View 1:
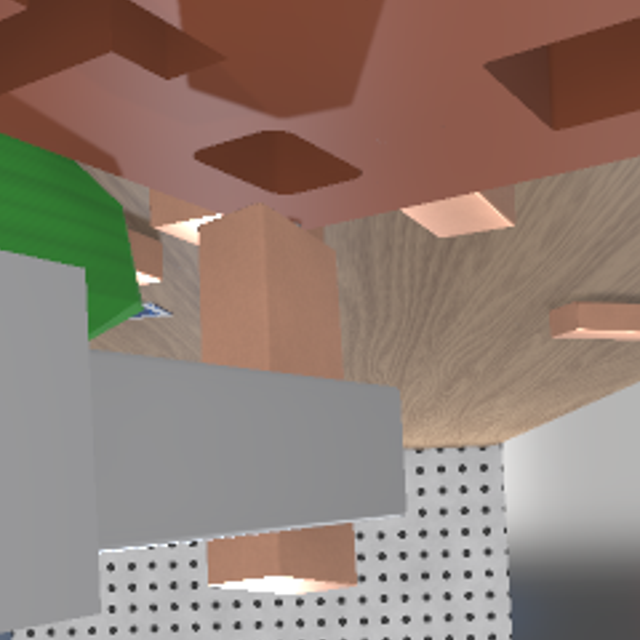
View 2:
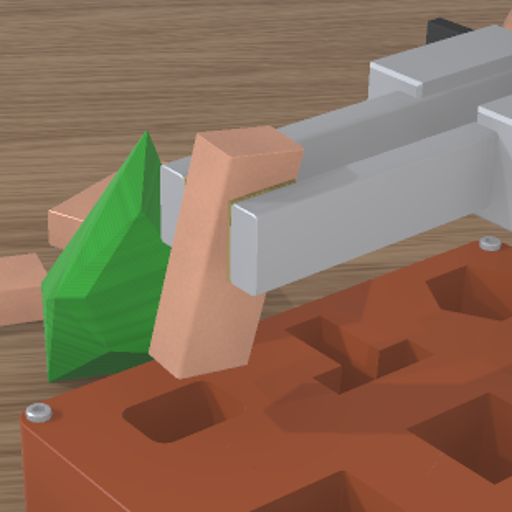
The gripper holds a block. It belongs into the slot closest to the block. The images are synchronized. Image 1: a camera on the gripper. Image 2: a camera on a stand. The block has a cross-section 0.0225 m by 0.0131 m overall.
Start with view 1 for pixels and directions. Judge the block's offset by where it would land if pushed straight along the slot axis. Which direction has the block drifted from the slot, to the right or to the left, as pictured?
It has drifted to the left.
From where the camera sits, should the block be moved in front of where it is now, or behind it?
behind
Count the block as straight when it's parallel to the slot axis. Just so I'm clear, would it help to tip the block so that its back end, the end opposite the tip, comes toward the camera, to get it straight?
No
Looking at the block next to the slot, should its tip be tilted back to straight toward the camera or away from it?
Its tip should be tilted back toward the camera.
